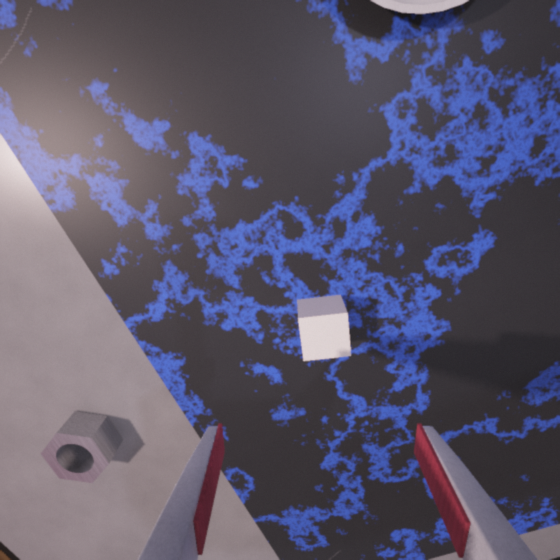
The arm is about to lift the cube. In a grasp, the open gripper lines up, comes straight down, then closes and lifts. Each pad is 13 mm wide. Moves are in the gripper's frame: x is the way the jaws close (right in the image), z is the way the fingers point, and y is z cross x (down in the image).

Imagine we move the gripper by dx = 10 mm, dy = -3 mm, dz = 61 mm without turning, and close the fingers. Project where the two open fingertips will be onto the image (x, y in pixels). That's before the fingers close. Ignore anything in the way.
[261, 347] and [395, 346]

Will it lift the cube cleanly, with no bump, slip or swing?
No
